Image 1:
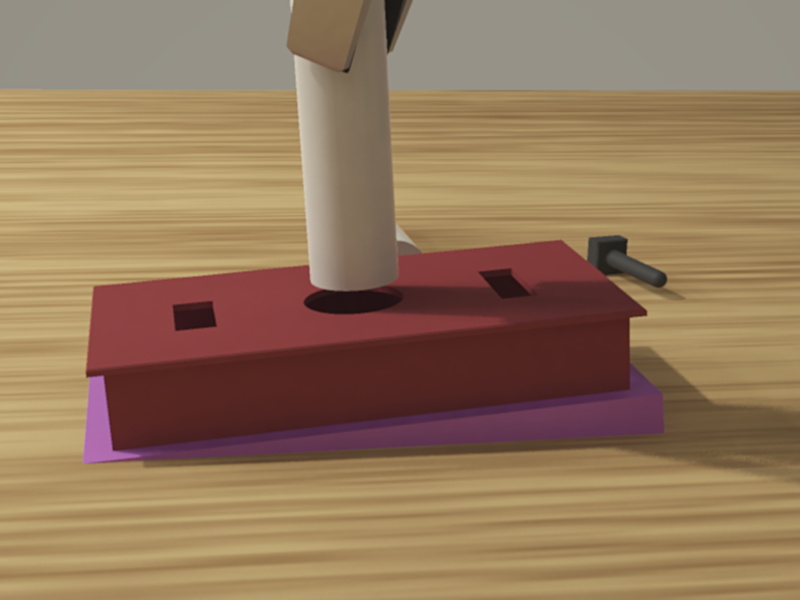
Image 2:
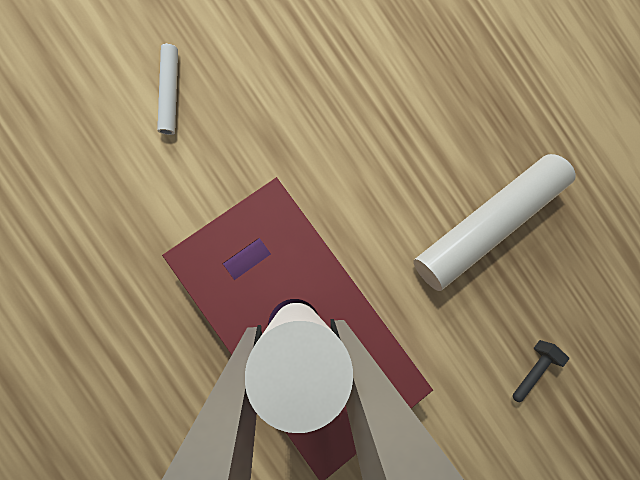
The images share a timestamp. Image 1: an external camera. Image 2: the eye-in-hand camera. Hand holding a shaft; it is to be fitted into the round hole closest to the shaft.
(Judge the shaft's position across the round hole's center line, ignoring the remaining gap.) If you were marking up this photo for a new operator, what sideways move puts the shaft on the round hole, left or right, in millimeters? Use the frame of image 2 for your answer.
Left, 0.9 mm
